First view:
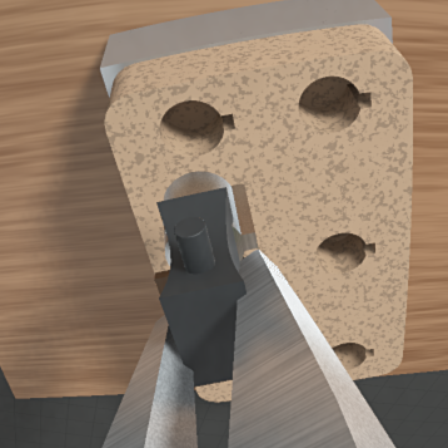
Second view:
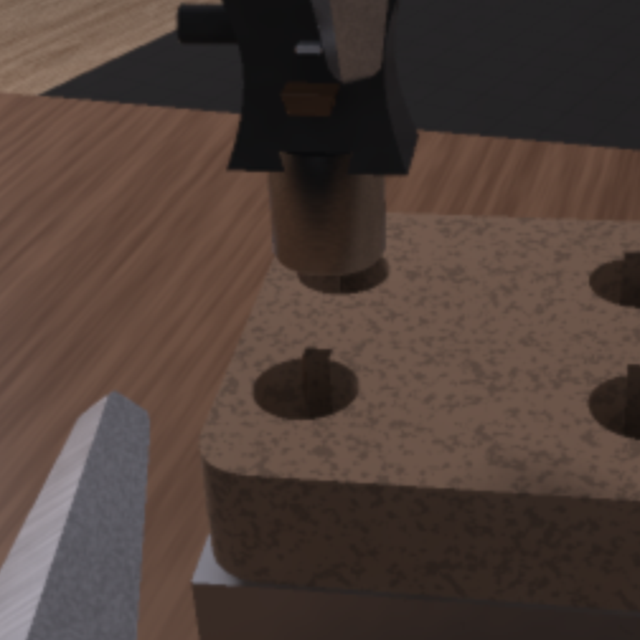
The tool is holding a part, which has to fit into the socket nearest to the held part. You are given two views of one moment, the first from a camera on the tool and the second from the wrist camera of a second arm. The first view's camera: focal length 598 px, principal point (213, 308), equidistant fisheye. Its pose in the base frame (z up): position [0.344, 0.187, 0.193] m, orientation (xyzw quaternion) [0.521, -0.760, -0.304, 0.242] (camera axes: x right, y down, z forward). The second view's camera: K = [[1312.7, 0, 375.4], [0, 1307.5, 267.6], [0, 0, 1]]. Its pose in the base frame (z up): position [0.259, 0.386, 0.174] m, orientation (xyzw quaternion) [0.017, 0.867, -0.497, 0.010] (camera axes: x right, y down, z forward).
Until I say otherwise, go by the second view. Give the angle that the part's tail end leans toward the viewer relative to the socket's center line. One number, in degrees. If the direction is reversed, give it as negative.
-2
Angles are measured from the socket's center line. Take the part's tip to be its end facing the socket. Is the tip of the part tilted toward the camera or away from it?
toward
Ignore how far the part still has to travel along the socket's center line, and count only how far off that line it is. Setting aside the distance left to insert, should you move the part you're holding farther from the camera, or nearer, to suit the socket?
Farther
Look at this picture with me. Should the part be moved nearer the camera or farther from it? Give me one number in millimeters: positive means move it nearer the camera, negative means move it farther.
-1.1 mm
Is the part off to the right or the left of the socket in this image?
The right
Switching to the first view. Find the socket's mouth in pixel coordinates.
(191, 129)
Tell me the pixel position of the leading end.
(198, 200)
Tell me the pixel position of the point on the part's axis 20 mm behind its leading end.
(205, 253)
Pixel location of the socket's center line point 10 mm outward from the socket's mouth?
(192, 147)
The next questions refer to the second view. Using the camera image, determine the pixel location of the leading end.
(330, 250)
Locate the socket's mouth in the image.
(306, 387)
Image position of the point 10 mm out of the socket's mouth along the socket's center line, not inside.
(302, 336)
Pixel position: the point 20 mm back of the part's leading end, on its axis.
(323, 127)
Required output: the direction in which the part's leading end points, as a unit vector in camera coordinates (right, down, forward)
[0.03, 0.88, 0.47]
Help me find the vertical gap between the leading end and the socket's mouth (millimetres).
25.8 mm
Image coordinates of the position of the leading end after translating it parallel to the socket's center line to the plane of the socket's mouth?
(338, 389)
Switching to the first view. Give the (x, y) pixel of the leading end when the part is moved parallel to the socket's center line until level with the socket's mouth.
(195, 145)
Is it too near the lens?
No
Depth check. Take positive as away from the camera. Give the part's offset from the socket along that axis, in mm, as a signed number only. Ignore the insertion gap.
+5.2
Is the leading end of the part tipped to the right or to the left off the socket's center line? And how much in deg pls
Left, 2°
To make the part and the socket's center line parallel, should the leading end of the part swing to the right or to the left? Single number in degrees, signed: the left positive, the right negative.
-2
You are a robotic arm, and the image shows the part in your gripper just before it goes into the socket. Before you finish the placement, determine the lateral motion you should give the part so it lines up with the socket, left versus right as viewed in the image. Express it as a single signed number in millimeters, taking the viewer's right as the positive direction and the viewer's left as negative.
-0.9 mm
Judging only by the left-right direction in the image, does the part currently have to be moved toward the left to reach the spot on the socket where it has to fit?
Yes
